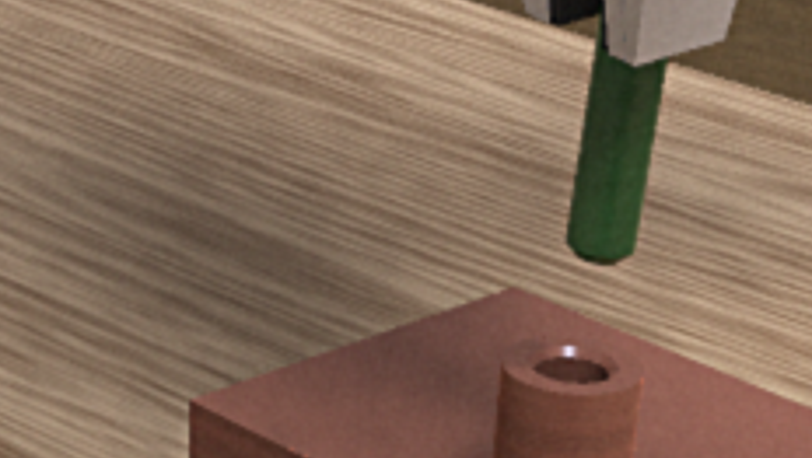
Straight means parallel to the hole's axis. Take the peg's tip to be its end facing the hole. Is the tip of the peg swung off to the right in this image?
No.

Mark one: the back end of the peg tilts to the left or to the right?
right

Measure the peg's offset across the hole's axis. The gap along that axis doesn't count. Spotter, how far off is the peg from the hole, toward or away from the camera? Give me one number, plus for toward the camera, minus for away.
-6.3 mm

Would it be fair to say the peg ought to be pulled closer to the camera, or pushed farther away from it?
pulled

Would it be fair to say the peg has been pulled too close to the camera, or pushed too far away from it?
pushed

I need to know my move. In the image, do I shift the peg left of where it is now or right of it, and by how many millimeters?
Left of it, 1.6 mm
